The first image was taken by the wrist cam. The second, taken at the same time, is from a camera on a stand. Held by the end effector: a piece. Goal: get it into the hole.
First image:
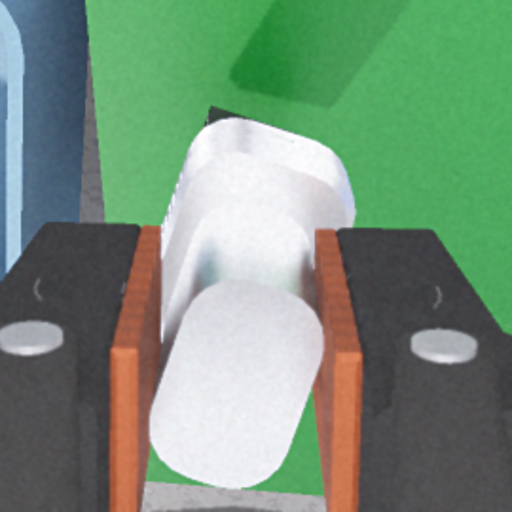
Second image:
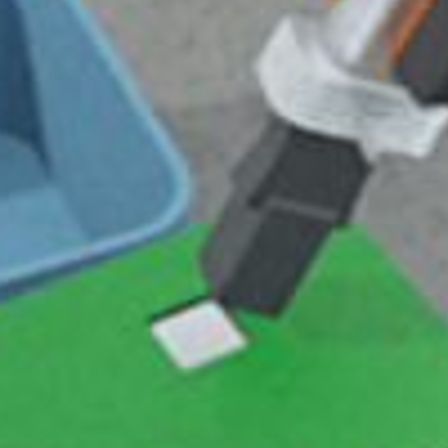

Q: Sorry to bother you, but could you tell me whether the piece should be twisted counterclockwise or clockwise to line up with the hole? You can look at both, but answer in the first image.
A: Counterclockwise
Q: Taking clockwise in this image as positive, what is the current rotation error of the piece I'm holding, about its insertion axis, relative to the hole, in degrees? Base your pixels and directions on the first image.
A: +17.9°
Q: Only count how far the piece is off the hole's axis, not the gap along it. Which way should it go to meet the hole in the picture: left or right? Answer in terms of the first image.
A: Right
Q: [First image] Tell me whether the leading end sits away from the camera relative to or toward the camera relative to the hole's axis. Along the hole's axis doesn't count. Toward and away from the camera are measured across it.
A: toward
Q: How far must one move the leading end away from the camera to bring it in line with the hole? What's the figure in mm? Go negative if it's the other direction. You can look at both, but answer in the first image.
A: +7.5
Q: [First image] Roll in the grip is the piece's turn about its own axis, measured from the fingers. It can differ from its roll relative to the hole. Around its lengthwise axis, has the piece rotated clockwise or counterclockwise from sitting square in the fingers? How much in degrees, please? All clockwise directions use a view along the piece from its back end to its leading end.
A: clockwise, 17.9°
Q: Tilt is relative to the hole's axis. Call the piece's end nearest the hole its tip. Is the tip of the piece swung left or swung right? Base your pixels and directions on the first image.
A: It's swung left.
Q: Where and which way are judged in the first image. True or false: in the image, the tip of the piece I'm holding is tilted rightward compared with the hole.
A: False
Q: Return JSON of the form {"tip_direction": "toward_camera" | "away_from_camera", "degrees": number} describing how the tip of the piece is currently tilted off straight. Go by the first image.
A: {"tip_direction": "away_from_camera", "degrees": 27.1}
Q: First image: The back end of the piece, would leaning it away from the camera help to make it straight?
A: Yes
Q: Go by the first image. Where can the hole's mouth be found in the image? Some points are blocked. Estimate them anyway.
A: [247, 175]
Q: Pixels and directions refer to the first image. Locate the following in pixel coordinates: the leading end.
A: [239, 160]
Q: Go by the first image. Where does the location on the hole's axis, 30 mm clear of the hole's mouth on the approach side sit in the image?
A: [225, 335]
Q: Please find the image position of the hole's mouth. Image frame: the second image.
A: [198, 329]
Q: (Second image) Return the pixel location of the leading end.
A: [235, 289]
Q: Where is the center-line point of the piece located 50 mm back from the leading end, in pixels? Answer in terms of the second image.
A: [371, 61]
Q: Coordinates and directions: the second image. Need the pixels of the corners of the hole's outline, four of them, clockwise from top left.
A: [144, 318], [212, 291], [252, 340], [184, 369]
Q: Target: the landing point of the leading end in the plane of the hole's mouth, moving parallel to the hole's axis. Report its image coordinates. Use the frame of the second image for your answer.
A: [235, 311]
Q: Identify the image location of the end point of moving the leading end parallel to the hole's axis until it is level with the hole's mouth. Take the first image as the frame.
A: [243, 135]
